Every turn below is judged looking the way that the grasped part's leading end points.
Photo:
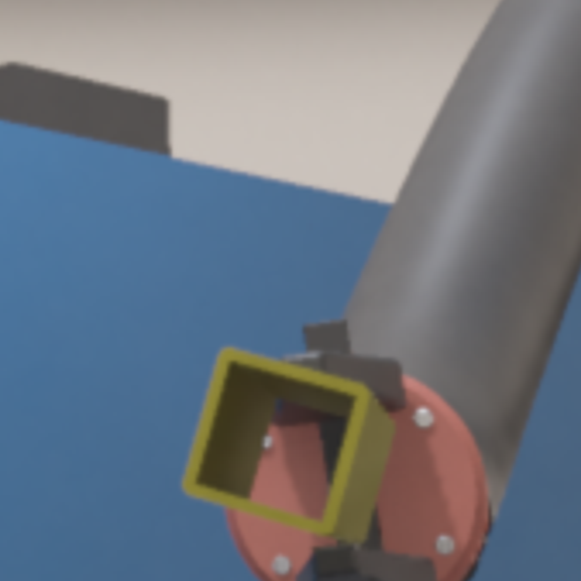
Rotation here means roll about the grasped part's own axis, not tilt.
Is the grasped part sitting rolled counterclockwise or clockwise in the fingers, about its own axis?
counterclockwise
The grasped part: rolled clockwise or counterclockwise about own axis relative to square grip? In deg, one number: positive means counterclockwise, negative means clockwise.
24
